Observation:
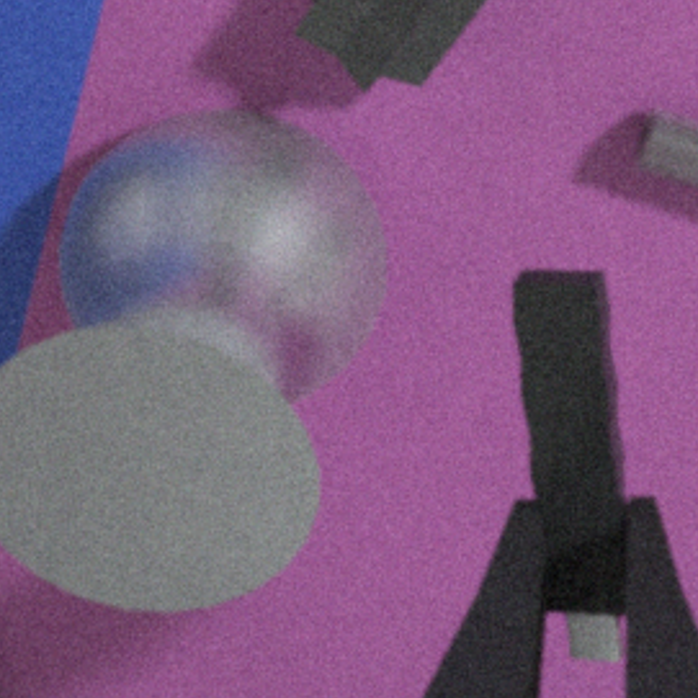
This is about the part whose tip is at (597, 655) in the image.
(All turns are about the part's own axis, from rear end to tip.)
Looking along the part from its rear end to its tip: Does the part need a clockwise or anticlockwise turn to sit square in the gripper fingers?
anticlockwise
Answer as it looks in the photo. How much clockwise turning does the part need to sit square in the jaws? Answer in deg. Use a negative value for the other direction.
-13
